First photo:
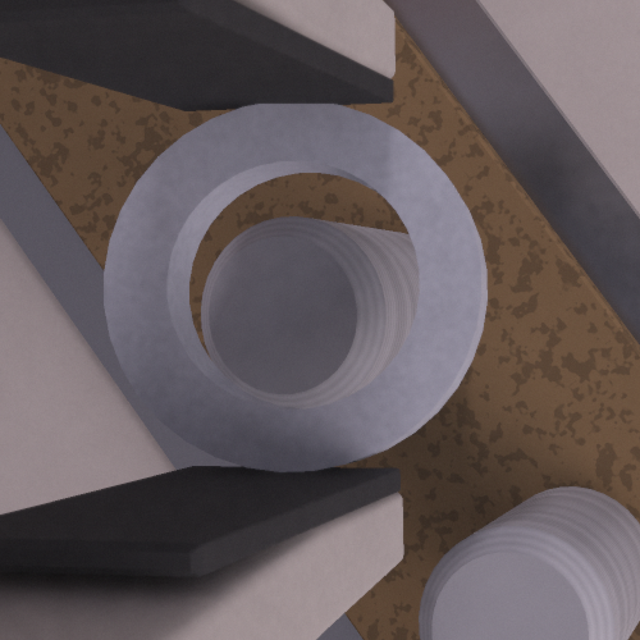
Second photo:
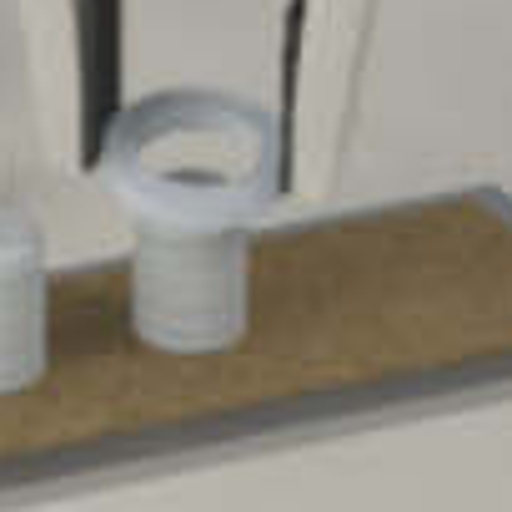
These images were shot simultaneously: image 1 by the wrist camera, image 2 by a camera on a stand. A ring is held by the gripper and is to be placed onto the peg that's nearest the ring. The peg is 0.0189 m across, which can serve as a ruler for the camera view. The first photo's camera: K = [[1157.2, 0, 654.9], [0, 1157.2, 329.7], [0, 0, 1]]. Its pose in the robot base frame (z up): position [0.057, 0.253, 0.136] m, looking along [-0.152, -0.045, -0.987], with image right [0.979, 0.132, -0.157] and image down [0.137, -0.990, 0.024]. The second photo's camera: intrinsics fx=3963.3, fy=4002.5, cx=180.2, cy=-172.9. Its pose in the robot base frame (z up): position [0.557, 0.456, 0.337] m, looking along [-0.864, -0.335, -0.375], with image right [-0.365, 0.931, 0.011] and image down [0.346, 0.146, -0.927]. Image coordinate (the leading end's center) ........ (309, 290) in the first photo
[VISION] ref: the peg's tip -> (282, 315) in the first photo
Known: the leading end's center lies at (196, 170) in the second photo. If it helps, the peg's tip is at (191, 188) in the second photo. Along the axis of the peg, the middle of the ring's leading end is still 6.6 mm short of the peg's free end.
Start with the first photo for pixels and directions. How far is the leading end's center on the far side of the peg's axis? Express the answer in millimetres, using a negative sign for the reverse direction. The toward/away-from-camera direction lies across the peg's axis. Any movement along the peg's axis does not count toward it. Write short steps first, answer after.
The first photo: leading end at (309, 290), peg at (282, 315)
The second photo: leading end at (196, 170), peg at (191, 188)
Let g be the gap along the axis, d the offset away from the first photo's camera, and s the offset downward in the first photo
s ≈ -2.3 mm
In the first photo it looks -2.3 mm out along the axis: 0.45 g + 0.89 d + 0.02 s = -2.3
In the second photo it looks 3.0 mm out along the axis: 0.89 g + 0.44 d + 0.1 s = 3.0
Solving: g = 6.5 mm, d = -5.8 mm
=> -5.8
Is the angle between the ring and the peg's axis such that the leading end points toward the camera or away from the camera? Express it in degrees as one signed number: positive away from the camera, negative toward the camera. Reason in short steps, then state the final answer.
If it were straight, the ring would be seen about 26° from end-on
It's seen about 15° from end-on
Its back end leans 26 - 15 = 11° toward the camera, so its leading end points away from the camera
=> +11
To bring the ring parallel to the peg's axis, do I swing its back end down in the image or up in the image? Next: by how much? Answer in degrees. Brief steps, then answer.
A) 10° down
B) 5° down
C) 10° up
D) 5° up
Leading end at (309, 290)
10 mm back along its center line: (277, 278)
If it were straight, that would be at (252, 288)
The difference has a component of 10.4 px up in the image
At about 12.71 px/mm, that's 10.4 / 12.71 = 0.8 mm
Its back end leans asin(0.8 / 10) = 5° that way, so its leading end points down in the image
=> B
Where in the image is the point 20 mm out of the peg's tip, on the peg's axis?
(158, 318)
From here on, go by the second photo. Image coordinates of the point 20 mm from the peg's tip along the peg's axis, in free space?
(192, 79)
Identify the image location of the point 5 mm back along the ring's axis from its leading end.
(198, 146)
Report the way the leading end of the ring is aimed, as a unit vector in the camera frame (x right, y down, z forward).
[-0.04, 0.83, 0.56]
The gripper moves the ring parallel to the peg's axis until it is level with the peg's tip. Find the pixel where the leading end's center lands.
(196, 206)
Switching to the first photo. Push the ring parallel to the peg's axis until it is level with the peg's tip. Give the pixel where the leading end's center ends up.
(341, 290)
